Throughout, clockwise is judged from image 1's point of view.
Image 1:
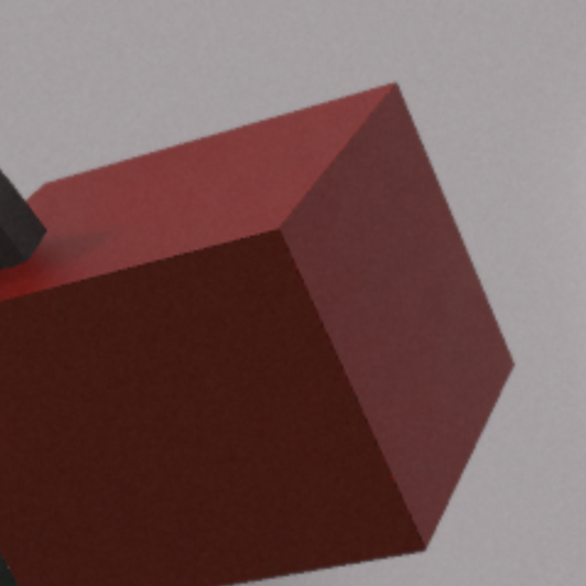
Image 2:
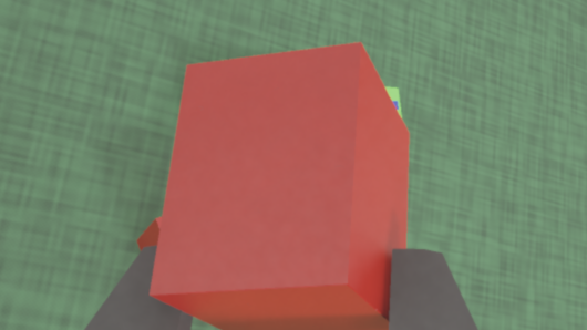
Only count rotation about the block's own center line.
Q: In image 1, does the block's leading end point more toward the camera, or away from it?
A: toward
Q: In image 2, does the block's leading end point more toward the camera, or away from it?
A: away
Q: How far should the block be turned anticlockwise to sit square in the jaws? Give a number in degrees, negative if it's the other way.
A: 13.7
